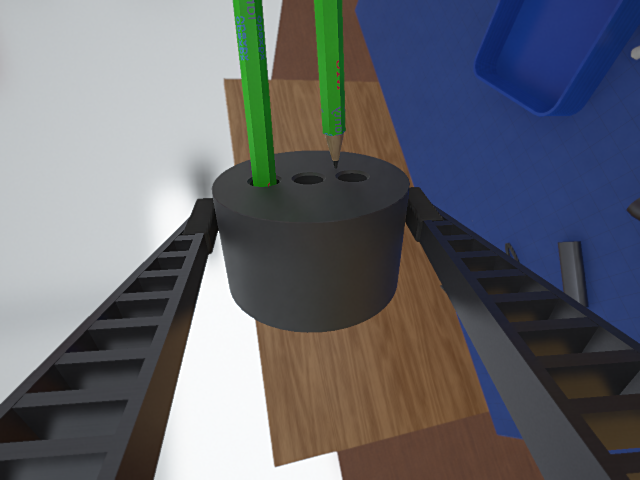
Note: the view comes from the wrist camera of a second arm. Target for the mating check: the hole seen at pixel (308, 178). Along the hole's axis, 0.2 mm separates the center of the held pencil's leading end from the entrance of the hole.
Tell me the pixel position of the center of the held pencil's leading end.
(335, 168)

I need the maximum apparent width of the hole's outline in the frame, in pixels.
29 px

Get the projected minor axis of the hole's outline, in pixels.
10 px

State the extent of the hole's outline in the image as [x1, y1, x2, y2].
[294, 173, 323, 183]

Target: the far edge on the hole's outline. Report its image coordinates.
(309, 173)

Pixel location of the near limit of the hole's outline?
(308, 183)

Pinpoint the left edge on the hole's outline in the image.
(294, 178)

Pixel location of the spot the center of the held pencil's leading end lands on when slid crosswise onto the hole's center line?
(308, 177)

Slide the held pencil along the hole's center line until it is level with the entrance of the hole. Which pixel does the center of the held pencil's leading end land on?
(335, 168)

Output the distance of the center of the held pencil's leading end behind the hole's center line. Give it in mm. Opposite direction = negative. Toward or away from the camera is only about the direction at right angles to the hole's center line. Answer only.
9.0

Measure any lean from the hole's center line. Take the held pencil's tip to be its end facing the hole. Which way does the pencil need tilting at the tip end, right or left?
Left

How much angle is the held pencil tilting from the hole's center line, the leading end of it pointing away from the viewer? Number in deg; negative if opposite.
5
